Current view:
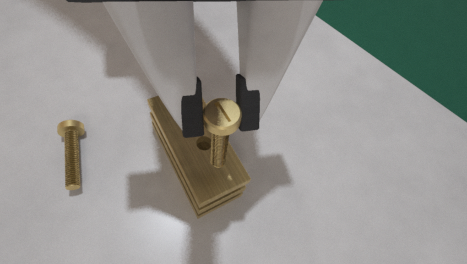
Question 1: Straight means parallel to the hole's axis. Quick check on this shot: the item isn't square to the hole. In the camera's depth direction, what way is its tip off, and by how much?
Toward the camera, 2°
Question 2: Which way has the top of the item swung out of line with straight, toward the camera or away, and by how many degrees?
Away from the camera, 2°
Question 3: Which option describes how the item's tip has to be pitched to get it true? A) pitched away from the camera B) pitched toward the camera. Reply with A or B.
A
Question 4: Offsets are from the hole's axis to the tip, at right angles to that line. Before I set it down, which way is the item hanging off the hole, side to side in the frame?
Right
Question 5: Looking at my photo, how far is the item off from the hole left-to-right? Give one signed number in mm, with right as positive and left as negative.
+8.9 mm
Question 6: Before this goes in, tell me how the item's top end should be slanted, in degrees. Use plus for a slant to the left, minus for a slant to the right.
-3°
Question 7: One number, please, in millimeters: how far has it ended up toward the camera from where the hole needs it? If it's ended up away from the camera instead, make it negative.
+15.2 mm
